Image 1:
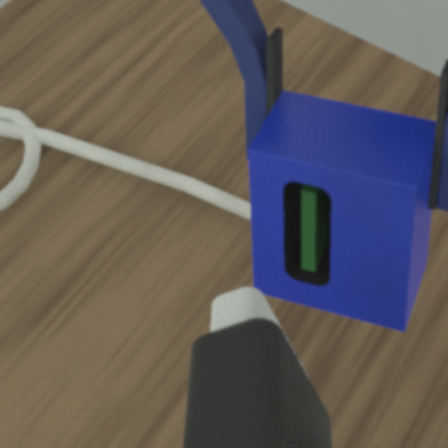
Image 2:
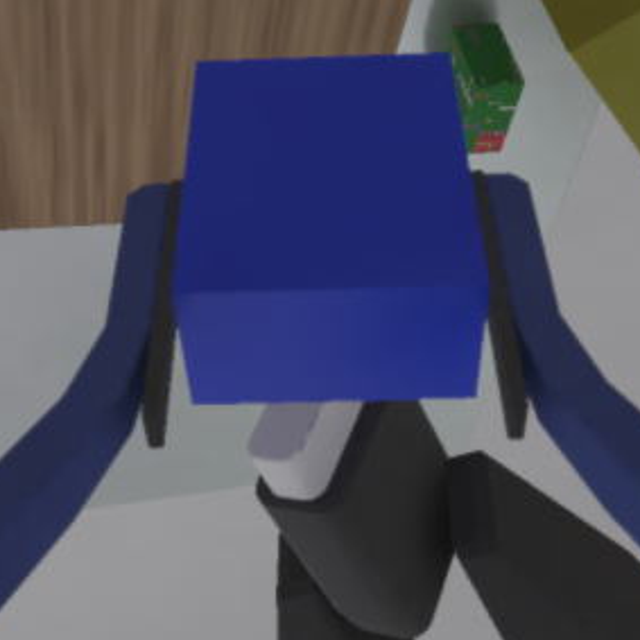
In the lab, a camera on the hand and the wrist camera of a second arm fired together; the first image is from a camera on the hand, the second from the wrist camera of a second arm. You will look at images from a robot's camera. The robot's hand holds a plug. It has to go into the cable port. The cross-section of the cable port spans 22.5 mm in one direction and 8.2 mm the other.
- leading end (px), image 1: [262, 343]
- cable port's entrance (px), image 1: [306, 235]
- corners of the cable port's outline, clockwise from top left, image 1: [282, 178], [331, 189], [329, 289], [284, 277]
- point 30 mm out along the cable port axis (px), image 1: [239, 381]
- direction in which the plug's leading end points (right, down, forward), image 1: [-0.02, -0.44, 0.90]
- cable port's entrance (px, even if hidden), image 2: [294, 280]
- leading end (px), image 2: [303, 383]
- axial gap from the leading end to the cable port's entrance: 21.3 mm
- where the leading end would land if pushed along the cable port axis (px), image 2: [295, 266]
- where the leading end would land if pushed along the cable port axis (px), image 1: [307, 244]
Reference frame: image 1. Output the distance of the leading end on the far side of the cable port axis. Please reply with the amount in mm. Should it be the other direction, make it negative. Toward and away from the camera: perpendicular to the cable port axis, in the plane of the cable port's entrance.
1.9
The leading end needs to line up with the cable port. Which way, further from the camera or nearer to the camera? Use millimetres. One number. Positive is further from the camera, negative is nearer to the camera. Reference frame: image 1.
-1.9
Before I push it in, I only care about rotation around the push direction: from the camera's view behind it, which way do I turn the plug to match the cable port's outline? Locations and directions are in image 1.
Clockwise
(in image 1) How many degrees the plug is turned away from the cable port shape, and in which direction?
23.3° counterclockwise
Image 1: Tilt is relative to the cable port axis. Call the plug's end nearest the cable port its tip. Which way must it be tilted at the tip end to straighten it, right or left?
right
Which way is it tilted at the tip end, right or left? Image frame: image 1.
left
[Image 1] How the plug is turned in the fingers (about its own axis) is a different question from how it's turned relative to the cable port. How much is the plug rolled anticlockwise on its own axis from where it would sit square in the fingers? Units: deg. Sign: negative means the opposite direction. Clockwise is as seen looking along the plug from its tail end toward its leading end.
23.3
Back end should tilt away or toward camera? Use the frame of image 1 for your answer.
away
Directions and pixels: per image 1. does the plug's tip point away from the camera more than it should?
yes
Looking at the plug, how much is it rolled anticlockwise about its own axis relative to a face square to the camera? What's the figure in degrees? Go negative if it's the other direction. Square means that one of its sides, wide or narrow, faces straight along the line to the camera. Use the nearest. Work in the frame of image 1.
23.2
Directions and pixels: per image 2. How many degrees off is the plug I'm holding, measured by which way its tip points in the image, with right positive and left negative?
-20.4°
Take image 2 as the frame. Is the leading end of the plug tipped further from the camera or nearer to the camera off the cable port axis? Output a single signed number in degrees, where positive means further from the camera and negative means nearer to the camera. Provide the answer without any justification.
8.5
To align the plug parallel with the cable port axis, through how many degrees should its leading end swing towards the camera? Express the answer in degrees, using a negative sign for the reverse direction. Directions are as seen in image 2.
8.5
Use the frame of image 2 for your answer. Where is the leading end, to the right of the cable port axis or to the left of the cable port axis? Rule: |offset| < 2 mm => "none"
none
